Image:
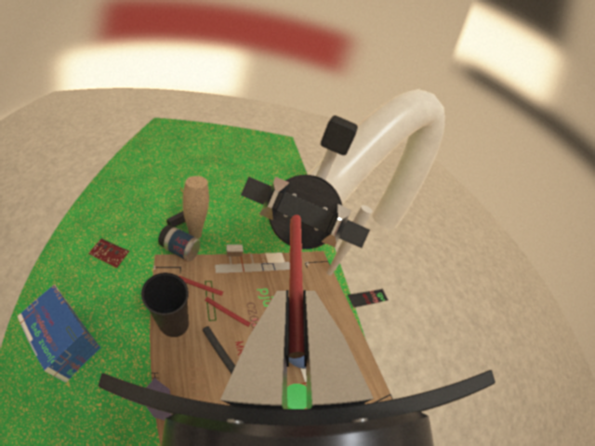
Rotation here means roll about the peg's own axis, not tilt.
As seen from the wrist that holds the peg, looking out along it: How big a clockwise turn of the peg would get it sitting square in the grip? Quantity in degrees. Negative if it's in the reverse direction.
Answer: -16

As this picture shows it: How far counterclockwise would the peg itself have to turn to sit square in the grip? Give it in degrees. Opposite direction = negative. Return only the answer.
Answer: 16

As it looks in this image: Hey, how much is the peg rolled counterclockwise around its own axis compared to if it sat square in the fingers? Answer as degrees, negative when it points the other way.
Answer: -16
